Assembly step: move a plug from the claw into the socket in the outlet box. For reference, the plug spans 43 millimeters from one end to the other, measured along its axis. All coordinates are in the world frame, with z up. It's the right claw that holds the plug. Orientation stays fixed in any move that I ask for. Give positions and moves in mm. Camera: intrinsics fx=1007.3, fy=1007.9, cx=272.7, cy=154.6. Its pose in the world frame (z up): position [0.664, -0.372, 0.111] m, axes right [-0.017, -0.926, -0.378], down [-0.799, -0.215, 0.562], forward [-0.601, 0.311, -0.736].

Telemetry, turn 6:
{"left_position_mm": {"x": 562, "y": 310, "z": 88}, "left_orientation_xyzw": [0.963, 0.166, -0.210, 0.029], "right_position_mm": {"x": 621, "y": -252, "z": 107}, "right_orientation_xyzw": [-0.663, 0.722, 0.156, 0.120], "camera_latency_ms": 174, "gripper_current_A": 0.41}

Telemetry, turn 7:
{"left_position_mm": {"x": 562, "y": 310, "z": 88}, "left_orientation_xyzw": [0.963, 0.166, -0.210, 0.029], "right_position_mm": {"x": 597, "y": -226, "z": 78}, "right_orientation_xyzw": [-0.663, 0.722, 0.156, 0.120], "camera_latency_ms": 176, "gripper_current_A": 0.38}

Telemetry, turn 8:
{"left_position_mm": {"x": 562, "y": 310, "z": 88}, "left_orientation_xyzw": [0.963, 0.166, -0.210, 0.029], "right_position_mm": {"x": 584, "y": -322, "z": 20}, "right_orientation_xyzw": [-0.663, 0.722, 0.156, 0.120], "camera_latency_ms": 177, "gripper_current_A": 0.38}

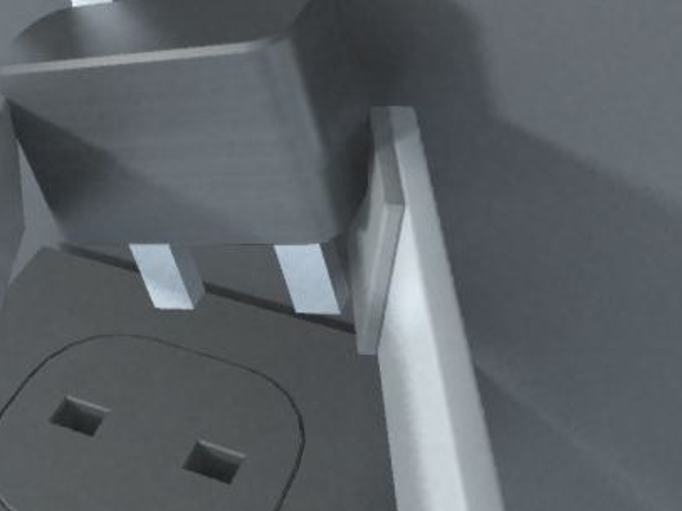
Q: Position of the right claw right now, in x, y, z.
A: {"x": 584, "y": -322, "z": 20}
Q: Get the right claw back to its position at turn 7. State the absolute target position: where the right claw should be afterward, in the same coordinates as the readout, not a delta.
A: {"x": 597, "y": -226, "z": 78}
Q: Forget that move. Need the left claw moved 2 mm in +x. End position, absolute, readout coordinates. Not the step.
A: {"x": 564, "y": 310, "z": 88}
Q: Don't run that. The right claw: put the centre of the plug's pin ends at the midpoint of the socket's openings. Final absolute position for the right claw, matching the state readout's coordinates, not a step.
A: {"x": 563, "y": -310, "z": 32}
